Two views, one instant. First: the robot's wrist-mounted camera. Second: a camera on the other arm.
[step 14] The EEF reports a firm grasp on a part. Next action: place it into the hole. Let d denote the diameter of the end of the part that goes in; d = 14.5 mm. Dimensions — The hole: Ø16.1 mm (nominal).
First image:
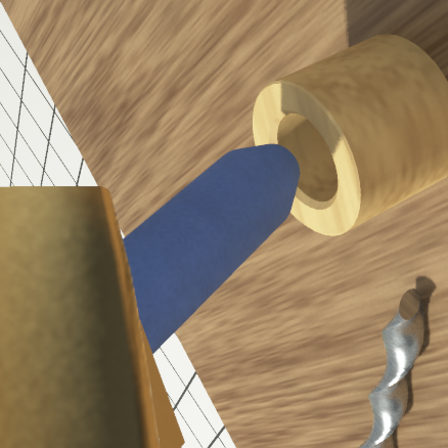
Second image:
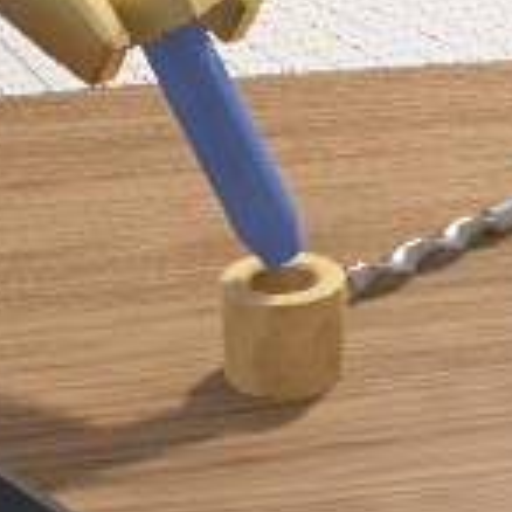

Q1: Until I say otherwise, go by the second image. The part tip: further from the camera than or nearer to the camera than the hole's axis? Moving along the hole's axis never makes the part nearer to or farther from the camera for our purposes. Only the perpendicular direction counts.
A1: nearer
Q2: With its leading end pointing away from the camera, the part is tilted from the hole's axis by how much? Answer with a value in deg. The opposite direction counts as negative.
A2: -9
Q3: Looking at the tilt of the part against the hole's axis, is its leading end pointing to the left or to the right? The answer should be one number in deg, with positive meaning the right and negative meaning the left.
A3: +25
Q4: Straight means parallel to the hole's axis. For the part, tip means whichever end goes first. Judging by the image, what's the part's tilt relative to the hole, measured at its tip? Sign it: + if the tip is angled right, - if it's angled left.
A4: 25°
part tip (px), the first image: (276, 167)
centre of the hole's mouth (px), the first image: (302, 160)
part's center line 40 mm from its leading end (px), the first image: (148, 285)
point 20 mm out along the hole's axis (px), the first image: (206, 208)
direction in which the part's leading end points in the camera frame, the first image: [0.48, -0.45, 0.75]
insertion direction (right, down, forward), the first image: [0.80, -0.41, 0.44]
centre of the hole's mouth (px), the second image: (282, 276)
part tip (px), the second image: (284, 258)
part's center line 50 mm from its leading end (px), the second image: (183, 57)
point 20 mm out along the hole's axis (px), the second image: (279, 193)
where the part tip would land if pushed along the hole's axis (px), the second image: (285, 278)
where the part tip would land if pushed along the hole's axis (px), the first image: (298, 156)
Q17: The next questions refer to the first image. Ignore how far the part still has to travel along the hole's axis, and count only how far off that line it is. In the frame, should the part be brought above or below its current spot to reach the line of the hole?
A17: Below
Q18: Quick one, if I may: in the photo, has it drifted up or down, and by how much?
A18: Up, 0.8 mm
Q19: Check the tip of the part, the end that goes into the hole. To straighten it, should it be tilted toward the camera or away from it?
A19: Toward the camera
